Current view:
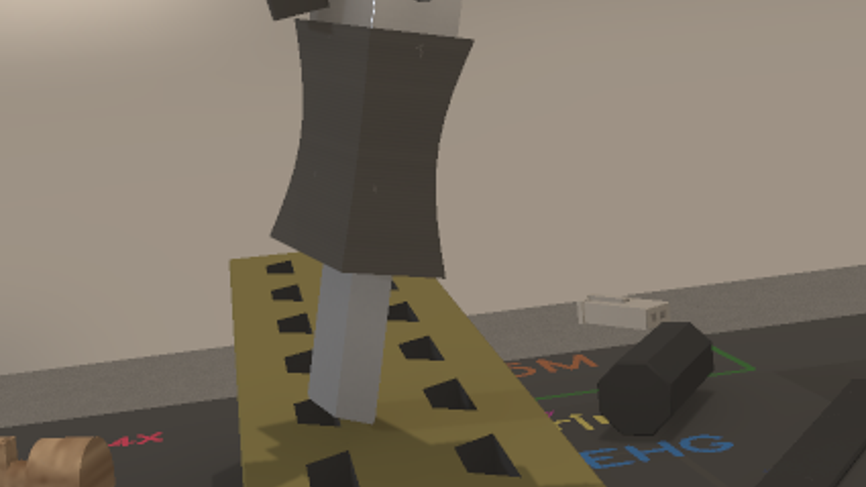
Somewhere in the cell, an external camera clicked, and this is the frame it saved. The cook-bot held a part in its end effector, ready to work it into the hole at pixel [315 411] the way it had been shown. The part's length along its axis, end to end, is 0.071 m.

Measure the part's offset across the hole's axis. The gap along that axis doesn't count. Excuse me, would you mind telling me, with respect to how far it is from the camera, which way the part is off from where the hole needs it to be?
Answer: Too near the camera

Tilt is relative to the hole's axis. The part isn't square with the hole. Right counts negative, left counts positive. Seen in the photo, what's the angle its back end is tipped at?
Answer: -12.4°

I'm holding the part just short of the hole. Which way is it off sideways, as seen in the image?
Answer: Right.
